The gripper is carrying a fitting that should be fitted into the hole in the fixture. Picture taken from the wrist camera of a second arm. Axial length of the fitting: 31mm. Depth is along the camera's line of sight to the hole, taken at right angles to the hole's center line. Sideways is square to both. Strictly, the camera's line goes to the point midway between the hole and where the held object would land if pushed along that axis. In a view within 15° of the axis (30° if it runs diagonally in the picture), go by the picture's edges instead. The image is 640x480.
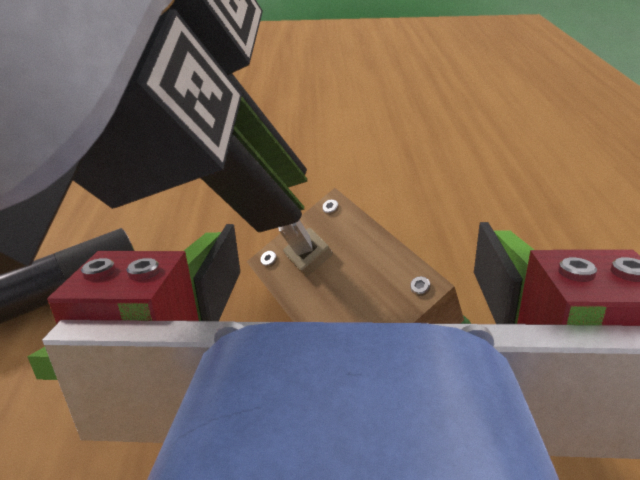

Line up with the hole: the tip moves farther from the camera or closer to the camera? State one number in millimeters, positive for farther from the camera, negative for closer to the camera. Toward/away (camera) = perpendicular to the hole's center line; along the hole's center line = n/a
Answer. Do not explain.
0.1

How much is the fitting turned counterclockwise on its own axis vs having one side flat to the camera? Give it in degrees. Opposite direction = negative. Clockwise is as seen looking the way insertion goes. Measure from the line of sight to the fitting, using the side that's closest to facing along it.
-19

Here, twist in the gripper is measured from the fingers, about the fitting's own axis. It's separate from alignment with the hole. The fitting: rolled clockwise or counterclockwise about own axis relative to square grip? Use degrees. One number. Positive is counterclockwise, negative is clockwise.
14

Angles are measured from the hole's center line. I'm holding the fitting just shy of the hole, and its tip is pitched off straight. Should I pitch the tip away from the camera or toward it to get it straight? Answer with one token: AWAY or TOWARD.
TOWARD

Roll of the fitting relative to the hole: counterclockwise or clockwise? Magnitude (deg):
clockwise, 26 deg

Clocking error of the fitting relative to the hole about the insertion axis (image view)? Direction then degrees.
CW 26 deg
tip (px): (304, 247)
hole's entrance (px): (304, 247)
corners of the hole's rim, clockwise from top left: (292, 248), (307, 236), (317, 246), (302, 259)
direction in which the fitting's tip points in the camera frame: [0.30, 0.50, 0.81]
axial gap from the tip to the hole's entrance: 0.4 mm
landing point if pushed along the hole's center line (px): (304, 247)
